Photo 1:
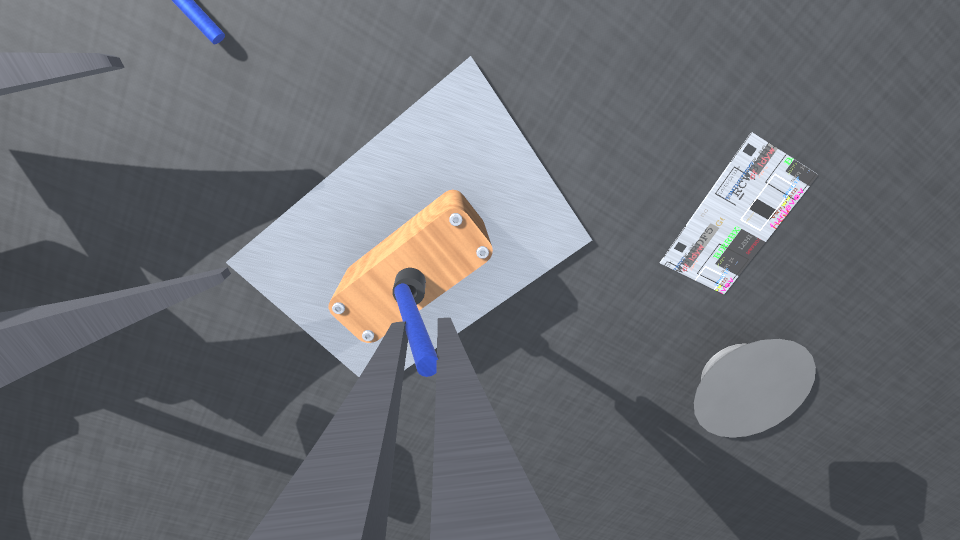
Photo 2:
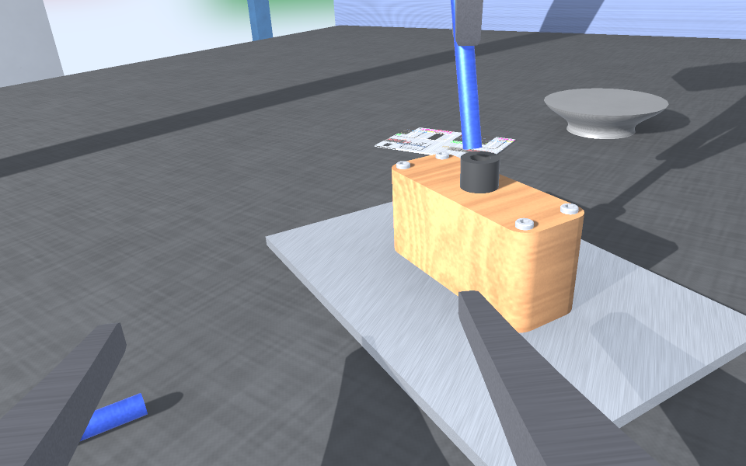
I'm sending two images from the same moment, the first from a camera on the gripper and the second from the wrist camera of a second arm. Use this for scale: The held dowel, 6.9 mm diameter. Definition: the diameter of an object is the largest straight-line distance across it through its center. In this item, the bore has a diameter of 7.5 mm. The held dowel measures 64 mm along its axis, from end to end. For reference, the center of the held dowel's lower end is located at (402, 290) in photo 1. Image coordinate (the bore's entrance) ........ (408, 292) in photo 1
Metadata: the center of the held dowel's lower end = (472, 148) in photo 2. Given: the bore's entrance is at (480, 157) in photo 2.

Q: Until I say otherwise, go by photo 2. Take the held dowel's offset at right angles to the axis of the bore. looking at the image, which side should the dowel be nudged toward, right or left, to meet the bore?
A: right

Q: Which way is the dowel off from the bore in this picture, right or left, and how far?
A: Left, 3 mm

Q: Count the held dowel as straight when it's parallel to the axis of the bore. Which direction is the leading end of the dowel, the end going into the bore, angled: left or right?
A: right

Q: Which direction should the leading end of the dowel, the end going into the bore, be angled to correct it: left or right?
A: left

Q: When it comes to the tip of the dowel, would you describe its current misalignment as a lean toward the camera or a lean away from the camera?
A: Toward

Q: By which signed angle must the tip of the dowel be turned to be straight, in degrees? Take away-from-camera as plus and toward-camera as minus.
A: +12°

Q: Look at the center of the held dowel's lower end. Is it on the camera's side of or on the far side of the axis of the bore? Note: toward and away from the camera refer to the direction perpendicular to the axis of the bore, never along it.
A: Camera's side
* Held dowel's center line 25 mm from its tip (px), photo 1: (410, 313)
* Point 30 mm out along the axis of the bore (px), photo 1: (402, 328)
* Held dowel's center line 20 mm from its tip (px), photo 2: (468, 91)
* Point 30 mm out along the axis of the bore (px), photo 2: (483, 75)
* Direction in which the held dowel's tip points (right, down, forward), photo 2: [0.12, 0.97, 0.23]
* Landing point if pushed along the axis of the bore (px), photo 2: (472, 159)
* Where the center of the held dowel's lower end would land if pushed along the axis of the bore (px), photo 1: (403, 286)

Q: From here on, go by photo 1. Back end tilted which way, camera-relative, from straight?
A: Toward the camera.
